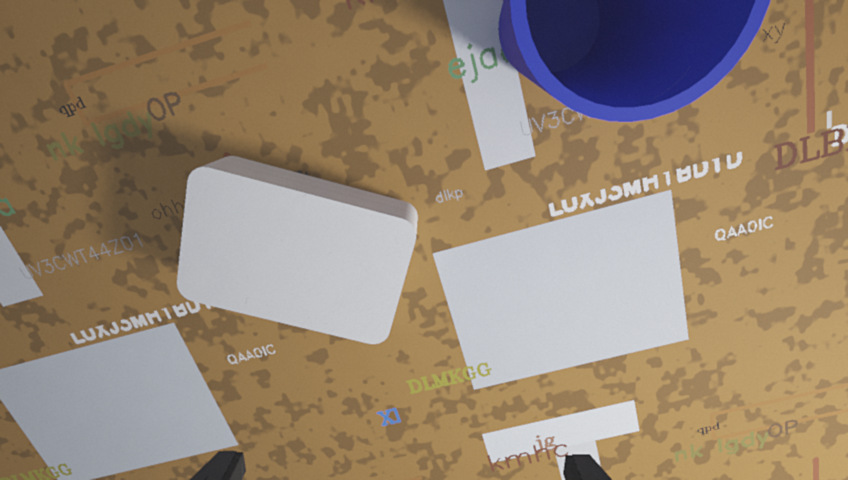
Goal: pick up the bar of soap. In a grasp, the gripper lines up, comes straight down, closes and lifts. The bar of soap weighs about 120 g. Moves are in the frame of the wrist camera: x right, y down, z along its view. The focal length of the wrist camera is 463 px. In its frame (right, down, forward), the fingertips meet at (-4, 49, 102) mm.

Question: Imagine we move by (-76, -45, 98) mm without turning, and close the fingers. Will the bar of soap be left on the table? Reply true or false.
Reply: true

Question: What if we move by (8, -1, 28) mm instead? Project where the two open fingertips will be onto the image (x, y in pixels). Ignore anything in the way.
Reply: (312, 408) and (562, 410)

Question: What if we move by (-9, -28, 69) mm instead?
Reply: (292, 295) and (482, 296)

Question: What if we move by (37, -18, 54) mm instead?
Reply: (416, 330) and (625, 332)

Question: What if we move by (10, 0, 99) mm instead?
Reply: (356, 352) and (517, 353)

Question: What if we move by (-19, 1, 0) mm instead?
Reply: (157, 464) and (475, 467)

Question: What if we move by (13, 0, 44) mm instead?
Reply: (339, 393) and (561, 395)

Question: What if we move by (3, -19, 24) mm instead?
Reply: (291, 348) and (547, 350)

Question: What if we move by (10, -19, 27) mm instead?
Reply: (319, 347) and (570, 349)
